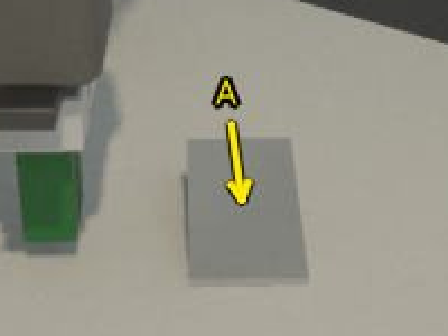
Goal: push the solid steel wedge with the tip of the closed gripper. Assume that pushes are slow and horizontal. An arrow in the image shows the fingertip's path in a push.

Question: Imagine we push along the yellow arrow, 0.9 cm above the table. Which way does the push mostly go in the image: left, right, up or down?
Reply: down

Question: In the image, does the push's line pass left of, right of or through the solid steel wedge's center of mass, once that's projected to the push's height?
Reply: Through it

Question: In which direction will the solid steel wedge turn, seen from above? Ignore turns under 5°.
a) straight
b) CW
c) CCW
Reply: a
